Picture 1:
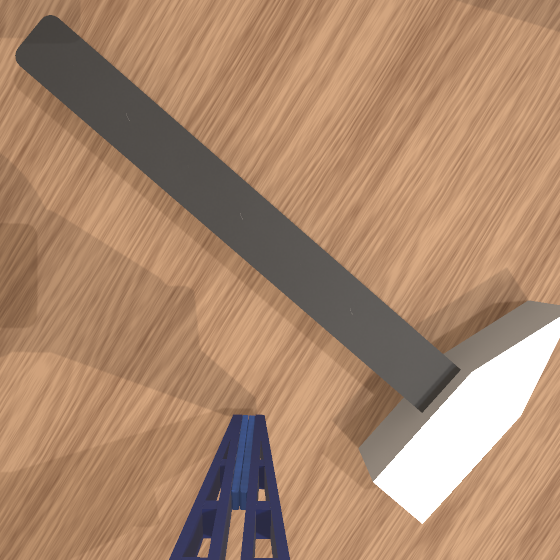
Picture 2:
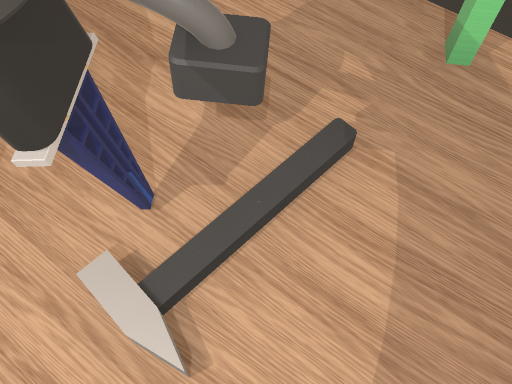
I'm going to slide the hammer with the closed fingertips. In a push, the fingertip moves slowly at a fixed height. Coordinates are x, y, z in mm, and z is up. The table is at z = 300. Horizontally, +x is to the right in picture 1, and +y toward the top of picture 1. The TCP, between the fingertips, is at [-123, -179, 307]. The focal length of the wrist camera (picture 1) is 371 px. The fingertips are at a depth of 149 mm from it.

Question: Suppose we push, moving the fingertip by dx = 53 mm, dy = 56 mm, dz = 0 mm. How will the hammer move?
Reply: It slides, and turns clockwise by about 30° (seen from above).

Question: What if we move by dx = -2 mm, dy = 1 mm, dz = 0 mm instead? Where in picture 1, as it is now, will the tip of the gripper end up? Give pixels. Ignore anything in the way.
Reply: [243, 421]

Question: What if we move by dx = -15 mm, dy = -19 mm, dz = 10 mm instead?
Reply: [206, 483]

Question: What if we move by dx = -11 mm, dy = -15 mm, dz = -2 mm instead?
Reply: [221, 456]
